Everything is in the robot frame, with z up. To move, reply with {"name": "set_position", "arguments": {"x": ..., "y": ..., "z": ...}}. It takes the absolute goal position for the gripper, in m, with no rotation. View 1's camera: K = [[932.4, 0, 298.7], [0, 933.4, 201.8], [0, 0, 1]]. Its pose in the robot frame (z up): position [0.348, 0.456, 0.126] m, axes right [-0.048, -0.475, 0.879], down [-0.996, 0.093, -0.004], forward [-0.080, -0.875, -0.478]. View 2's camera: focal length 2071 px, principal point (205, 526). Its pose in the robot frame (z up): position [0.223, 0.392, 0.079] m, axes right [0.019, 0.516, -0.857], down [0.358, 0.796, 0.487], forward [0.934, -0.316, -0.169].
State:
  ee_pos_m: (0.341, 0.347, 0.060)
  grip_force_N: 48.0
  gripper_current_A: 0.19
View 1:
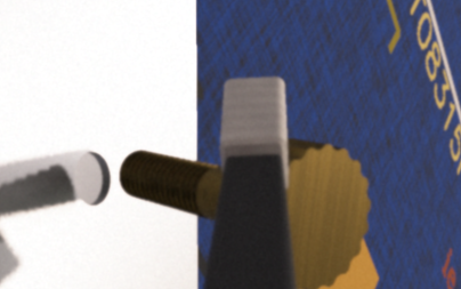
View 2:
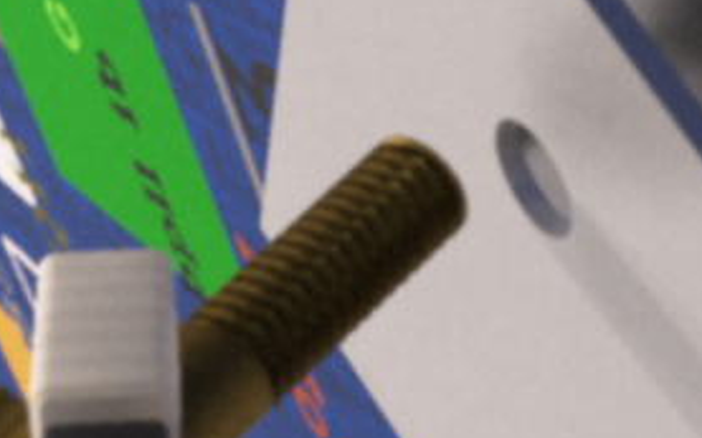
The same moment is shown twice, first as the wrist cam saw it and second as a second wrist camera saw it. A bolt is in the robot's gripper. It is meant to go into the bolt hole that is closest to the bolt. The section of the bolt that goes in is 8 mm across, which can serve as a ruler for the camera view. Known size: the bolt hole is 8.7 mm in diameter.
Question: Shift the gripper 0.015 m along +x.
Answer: {"name": "set_position", "arguments": {"x": 0.356, "y": 0.347, "z": 0.060}}
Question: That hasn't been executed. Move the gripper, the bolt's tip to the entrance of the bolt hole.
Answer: {"name": "set_position", "arguments": {"x": 0.341, "y": 0.351, "z": 0.054}}
